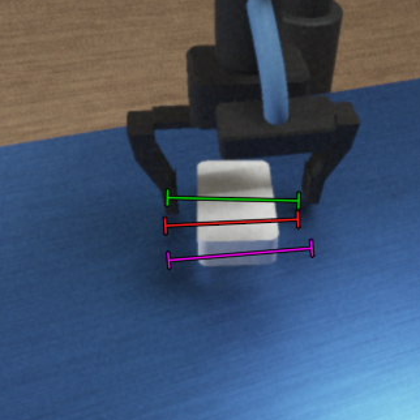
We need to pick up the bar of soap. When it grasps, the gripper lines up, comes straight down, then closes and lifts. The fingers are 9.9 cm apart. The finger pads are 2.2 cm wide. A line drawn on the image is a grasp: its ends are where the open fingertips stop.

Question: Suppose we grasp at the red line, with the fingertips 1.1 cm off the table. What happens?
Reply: It's held firmly, and lifts cleanly.
